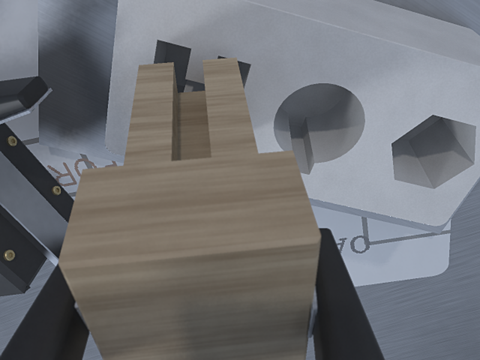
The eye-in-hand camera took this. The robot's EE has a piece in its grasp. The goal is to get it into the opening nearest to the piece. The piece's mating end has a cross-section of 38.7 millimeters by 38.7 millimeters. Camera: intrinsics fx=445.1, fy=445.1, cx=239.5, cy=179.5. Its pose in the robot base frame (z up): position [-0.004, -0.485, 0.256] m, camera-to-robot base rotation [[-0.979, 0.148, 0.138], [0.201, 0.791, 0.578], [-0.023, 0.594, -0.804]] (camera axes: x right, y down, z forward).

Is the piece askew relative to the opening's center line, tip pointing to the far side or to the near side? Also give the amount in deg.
Near side, 2°

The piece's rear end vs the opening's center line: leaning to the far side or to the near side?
Far side

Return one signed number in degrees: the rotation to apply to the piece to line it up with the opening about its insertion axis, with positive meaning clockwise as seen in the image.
17

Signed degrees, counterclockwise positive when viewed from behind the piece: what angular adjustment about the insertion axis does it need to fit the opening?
-17

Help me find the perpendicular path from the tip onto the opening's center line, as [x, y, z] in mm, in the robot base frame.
[-0.9, -1.5, 0.0]

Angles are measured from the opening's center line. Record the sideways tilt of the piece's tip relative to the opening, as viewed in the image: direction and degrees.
Left, 8°

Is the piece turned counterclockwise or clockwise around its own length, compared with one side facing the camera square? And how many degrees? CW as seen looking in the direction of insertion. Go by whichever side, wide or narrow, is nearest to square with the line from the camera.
Counterclockwise, 3°

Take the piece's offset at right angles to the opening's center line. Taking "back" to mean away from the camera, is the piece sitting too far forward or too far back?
too far back

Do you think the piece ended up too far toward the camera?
No

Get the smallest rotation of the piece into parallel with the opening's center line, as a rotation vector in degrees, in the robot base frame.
[5, 6, 0]

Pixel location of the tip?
(193,103)

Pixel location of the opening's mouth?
(195,94)

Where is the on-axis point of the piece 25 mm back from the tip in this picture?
(194,137)

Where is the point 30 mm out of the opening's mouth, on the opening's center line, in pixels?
(187,129)

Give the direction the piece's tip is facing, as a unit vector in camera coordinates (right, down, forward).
[-0.10, -0.64, 0.76]

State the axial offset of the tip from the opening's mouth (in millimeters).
5.4 mm

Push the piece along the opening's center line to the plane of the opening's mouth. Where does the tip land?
(194,98)
